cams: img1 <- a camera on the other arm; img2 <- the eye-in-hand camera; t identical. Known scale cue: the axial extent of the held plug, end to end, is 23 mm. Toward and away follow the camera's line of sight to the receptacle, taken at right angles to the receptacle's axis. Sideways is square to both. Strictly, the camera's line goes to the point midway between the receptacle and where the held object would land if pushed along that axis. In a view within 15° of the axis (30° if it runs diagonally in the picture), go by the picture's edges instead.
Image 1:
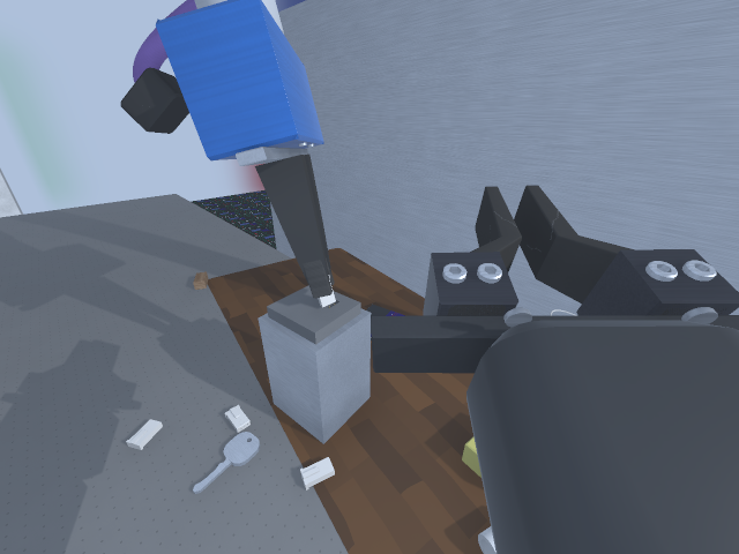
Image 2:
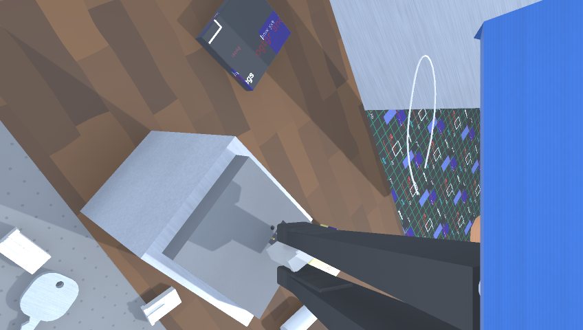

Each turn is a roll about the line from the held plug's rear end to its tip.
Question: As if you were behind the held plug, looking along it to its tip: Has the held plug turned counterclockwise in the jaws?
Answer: yes
